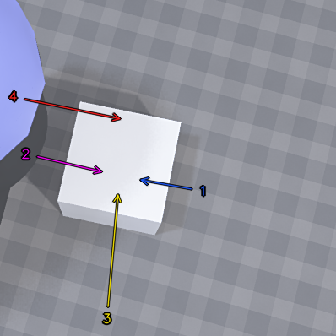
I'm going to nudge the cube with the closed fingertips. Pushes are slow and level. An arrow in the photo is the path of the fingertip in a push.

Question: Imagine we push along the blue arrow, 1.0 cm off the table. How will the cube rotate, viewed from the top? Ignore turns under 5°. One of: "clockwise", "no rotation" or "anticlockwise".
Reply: no rotation
